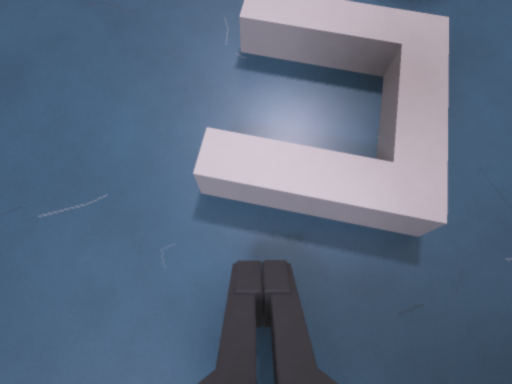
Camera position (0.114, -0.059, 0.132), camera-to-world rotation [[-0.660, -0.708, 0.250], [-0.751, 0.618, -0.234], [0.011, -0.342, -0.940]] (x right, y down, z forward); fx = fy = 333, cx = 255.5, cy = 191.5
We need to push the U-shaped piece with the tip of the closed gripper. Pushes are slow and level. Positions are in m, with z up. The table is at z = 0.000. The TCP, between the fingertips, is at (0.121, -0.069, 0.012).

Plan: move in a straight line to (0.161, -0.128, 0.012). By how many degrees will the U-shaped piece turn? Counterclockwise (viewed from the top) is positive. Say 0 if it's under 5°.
-12
